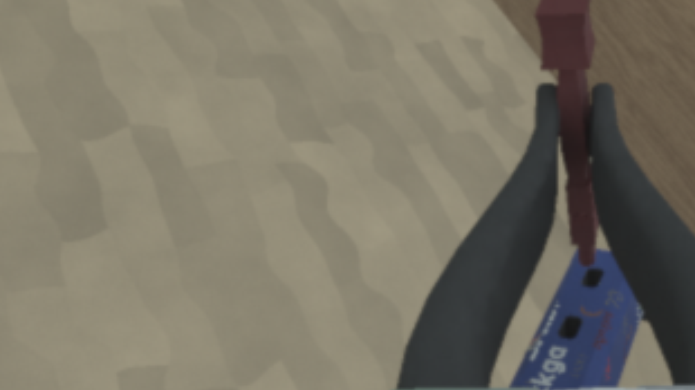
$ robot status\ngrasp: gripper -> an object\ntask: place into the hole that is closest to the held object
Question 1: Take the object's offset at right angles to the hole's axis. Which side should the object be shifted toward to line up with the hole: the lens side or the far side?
the far side
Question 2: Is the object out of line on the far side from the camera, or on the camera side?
On the camera side, 3 mm.
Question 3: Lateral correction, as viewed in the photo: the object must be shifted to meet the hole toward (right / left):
Right
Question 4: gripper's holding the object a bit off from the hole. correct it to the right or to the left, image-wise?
to the right
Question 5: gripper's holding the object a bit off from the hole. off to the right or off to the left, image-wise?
to the left
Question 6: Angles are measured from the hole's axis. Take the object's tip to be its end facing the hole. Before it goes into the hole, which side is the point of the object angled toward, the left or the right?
It's angled toward the right.
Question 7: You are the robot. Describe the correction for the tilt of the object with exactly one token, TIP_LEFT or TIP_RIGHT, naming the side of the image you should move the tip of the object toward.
TIP_LEFT
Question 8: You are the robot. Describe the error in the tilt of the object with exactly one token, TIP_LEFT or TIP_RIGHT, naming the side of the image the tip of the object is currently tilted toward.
TIP_RIGHT
